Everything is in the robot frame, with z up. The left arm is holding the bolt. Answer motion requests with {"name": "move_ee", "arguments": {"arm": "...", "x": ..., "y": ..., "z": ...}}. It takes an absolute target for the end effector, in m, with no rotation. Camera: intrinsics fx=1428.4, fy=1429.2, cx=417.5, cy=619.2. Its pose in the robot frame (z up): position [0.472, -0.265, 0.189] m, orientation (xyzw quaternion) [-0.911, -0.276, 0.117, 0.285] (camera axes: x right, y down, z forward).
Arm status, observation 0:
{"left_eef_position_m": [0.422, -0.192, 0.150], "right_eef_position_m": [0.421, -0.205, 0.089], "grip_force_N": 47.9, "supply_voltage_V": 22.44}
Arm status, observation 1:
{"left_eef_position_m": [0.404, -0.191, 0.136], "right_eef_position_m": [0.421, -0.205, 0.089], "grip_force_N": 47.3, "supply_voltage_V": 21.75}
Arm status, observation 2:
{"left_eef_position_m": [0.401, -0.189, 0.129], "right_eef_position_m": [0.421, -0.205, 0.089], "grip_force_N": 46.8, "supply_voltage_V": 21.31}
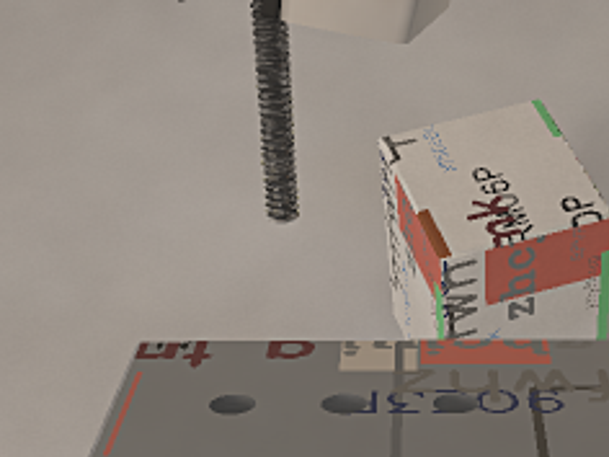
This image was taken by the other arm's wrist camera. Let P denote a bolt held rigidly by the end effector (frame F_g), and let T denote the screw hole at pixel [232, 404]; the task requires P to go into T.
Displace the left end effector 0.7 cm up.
{"name": "move_ee", "arguments": {"arm": "left", "x": 0.401, "y": -0.189, "z": 0.136}}
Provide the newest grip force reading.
46.8 N
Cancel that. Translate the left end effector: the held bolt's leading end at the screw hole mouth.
{"name": "move_ee", "arguments": {"arm": "left", "x": 0.404, "y": -0.202, "z": 0.119}}
